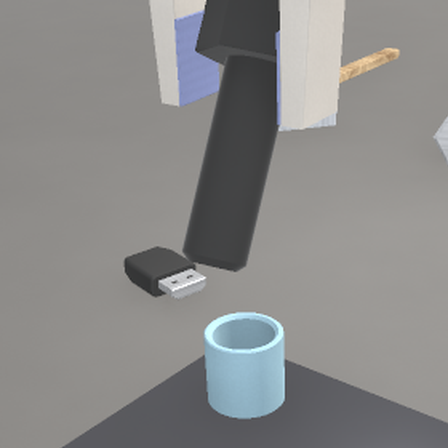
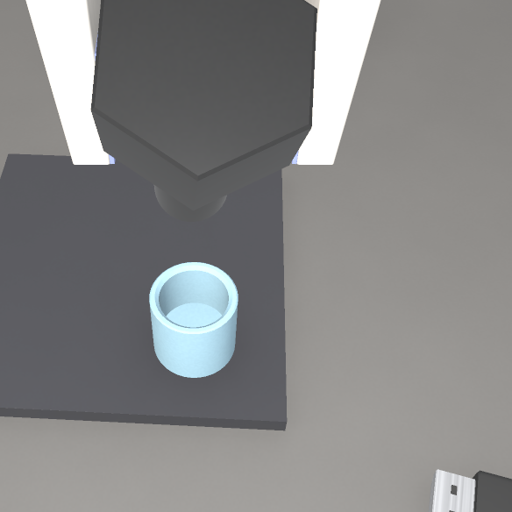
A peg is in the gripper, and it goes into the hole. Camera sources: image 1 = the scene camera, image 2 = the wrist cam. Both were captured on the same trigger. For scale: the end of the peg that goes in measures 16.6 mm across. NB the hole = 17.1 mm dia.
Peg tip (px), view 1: (212, 266)
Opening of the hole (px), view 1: (243, 331)
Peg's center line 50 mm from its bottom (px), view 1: (258, 68)
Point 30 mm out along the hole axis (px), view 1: (238, 230)
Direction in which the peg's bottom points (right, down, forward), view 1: [-0.23, 0.97, 0.07]
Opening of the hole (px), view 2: (193, 295)
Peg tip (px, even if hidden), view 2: (191, 187)
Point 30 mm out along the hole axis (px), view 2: (192, 212)
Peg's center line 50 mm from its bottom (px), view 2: (200, 109)
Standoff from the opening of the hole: 25.0 mm
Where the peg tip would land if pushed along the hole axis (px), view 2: (192, 257)
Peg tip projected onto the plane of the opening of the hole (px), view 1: (217, 351)
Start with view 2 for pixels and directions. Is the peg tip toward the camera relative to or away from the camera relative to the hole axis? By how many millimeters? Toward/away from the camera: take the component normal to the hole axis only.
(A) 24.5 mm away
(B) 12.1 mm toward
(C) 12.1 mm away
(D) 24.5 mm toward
C
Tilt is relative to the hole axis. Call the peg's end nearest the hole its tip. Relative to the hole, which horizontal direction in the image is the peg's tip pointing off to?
Left
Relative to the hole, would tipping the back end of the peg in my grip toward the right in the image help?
No
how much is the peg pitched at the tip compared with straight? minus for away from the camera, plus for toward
-30°
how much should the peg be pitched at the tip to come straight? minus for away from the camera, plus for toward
+30°
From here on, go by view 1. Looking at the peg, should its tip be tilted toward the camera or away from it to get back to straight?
away
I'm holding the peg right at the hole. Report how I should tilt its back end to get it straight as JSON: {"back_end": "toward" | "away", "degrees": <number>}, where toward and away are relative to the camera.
{"back_end": "toward", "degrees": 26}
